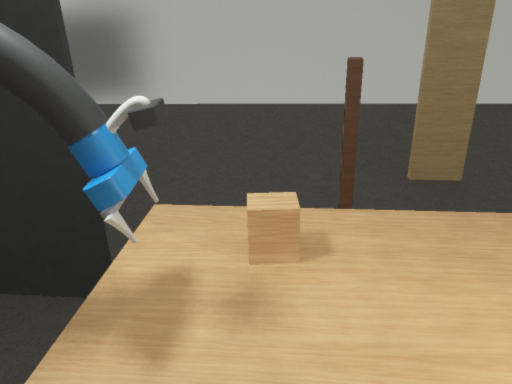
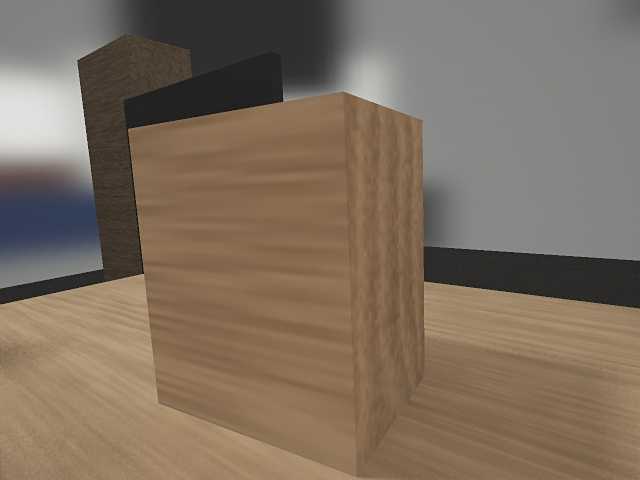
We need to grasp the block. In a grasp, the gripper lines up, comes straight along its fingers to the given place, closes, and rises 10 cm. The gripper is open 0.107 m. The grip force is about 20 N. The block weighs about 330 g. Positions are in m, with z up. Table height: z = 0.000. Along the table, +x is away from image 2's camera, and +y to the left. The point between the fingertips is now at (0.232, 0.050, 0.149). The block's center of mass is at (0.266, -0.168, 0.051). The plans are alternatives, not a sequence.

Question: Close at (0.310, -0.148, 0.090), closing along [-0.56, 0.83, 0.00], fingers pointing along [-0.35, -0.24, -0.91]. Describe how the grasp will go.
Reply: A finger catches its edge, and pushes it aside.

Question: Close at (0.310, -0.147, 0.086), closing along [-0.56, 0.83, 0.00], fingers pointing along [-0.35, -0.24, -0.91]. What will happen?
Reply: It slips out as the fingers close.

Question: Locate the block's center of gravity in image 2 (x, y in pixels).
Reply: (289, 263)

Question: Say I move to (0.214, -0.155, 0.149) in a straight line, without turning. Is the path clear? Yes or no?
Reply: Yes

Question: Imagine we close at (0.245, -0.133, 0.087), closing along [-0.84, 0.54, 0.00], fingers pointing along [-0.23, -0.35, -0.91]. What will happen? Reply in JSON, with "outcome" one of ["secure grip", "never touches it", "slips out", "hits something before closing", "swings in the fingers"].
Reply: {"outcome": "hits something before closing"}

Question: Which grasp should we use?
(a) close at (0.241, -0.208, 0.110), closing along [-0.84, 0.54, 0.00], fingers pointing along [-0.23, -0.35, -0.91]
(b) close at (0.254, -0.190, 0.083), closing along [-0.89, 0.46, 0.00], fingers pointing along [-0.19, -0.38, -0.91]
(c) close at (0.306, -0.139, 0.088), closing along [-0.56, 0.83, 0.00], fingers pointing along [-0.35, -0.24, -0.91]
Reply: (b)

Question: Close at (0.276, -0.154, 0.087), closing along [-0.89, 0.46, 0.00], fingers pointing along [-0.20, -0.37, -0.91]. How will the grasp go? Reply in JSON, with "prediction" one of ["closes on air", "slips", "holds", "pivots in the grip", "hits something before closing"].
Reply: {"prediction": "holds"}

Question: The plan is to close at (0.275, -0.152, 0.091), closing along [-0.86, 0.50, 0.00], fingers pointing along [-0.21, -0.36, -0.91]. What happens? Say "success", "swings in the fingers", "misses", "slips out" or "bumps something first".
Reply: success

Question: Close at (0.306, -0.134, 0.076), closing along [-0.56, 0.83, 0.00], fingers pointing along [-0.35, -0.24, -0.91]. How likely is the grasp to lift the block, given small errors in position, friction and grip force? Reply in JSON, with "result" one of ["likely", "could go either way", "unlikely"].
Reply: {"result": "unlikely"}

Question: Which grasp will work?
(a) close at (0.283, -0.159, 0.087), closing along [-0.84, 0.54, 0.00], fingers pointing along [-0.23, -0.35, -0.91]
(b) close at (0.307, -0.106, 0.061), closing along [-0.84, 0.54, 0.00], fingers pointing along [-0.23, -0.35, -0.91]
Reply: (a)

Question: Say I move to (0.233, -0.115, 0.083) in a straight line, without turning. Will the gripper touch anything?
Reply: Yes.

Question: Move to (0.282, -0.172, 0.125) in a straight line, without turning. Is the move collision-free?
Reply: Yes.
